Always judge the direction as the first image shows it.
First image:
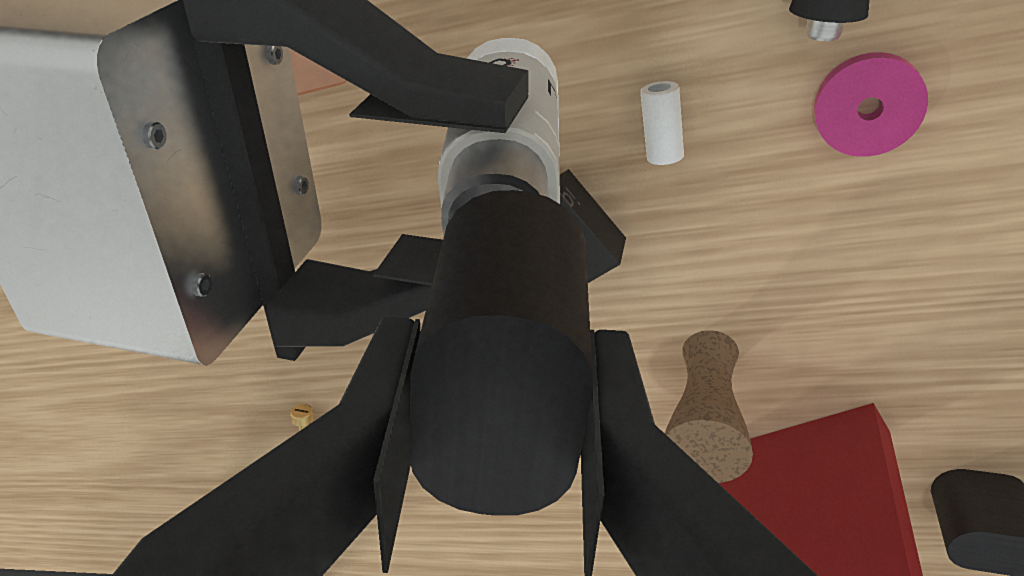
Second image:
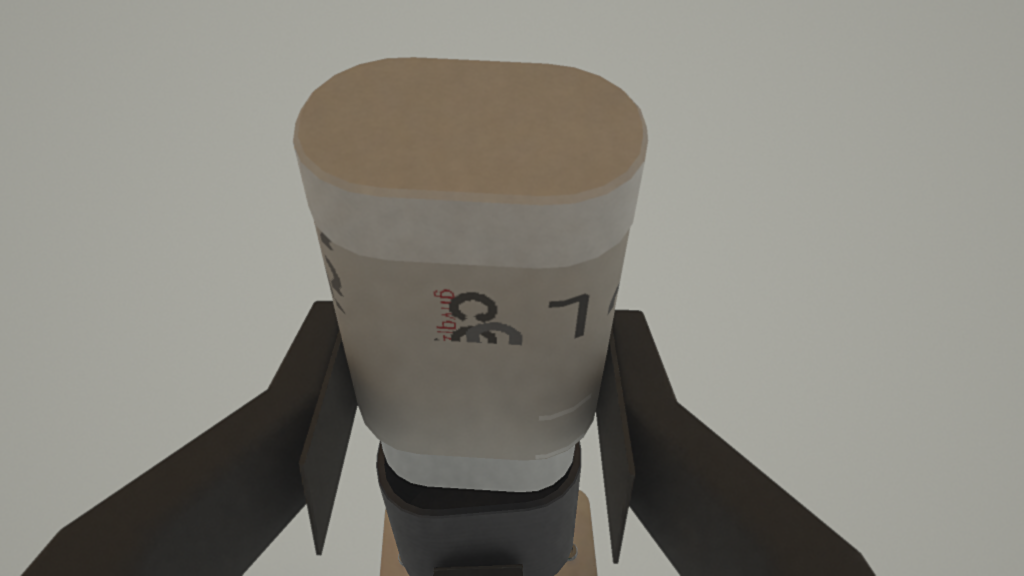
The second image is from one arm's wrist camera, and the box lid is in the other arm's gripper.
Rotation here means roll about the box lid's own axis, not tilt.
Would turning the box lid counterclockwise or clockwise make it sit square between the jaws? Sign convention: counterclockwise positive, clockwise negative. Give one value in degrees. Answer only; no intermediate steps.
3
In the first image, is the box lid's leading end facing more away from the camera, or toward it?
away
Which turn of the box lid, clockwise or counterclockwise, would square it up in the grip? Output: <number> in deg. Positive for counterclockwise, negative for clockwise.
3
